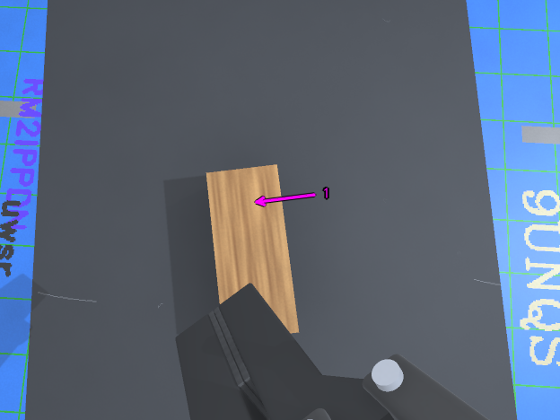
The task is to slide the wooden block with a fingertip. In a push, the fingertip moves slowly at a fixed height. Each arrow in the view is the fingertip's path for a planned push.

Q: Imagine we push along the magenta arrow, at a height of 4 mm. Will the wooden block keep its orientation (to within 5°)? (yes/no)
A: no
